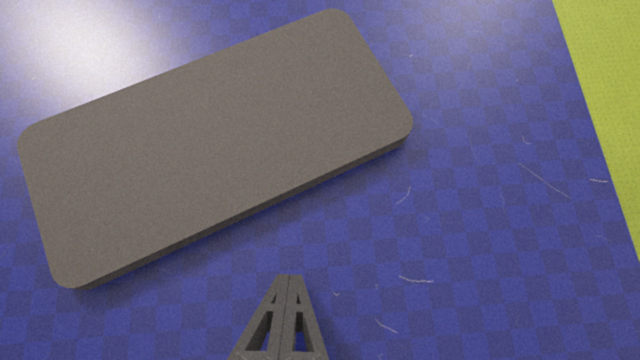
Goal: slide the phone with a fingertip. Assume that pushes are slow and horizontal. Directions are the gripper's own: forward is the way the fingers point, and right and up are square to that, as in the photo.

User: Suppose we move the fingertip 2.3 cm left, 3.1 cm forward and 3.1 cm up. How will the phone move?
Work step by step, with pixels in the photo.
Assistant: The push goes from (289, 279) to (237, 168).
In the photo, it goes mostly up.
The center of mass is at (220, 135).
The push's line passes through the center of mass.
Pushing up, through the center of mass, slides it with almost no turn.
Answer: It slides along with almost no turn.
